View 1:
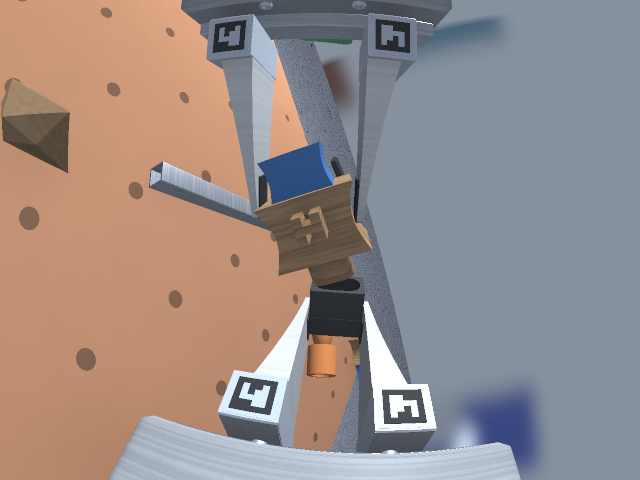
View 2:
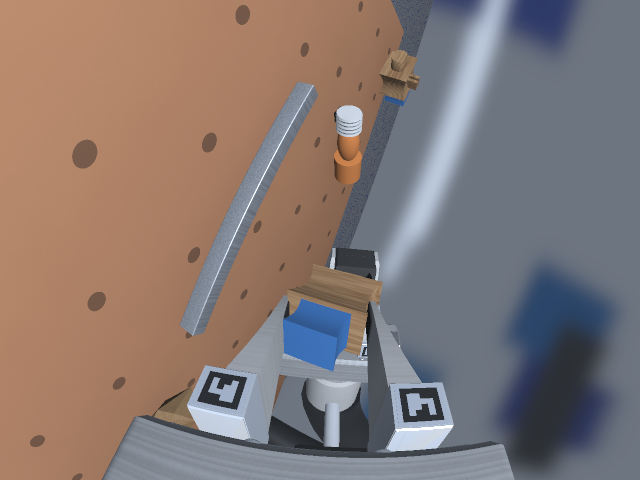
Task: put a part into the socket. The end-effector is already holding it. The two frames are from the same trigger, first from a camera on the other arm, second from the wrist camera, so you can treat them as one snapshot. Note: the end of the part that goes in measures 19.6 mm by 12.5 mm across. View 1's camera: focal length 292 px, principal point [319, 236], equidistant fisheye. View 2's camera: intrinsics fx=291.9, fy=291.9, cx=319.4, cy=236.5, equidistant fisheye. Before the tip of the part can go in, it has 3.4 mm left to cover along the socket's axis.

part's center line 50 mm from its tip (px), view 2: [316, 335]
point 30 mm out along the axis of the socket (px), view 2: [356, 310]
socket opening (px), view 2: [354, 279]
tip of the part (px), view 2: [352, 282]
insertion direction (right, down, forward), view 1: [-0.04, 0.95, 0.31]
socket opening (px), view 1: [338, 283]
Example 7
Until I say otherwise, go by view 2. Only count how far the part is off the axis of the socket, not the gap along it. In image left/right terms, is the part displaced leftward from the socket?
Yes
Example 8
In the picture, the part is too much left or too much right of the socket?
Too much left
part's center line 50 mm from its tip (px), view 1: [298, 170]
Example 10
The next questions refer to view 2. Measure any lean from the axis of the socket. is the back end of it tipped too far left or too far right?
left
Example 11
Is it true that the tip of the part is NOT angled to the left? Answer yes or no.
yes
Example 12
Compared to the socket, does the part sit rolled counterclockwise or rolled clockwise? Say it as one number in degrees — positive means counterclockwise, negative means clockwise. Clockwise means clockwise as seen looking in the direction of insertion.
1
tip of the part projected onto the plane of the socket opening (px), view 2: [351, 279]
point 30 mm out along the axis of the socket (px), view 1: [342, 220]
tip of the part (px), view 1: [334, 276]
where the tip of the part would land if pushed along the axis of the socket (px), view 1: [334, 283]
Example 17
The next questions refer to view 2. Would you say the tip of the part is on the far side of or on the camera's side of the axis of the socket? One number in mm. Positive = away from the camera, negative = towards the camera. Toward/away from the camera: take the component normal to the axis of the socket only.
0
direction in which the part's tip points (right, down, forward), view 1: [0.31, 0.91, 0.27]
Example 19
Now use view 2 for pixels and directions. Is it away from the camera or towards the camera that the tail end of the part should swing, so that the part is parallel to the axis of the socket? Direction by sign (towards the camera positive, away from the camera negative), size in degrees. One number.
-3
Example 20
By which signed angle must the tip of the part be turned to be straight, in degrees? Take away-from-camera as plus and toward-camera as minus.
-3°
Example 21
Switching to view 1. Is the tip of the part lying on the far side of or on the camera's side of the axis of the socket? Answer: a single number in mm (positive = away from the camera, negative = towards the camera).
0
